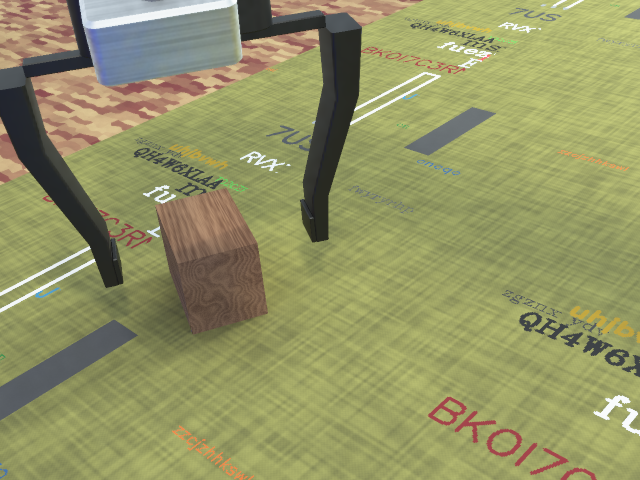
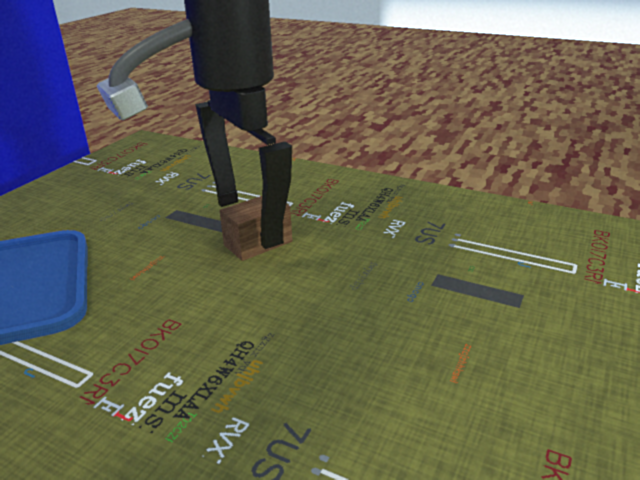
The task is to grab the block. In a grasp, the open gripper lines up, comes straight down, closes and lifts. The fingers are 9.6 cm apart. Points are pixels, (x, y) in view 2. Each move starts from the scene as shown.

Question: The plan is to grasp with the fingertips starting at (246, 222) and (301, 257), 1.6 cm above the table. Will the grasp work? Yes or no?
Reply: Yes

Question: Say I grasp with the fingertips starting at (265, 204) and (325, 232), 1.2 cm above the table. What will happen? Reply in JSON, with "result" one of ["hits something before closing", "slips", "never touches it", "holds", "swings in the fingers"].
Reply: {"result": "never touches it"}

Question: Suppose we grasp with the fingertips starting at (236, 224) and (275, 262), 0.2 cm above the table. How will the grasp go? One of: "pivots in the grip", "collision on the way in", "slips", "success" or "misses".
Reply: success

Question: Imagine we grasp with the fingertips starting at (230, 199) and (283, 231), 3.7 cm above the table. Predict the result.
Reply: It's held firmly, and lifts cleanly.

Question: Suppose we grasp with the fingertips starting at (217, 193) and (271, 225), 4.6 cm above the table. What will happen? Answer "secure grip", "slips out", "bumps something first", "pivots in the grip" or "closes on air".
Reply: closes on air

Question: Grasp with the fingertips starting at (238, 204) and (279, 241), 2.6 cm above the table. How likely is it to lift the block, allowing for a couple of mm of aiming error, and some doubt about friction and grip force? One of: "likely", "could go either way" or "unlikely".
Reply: likely
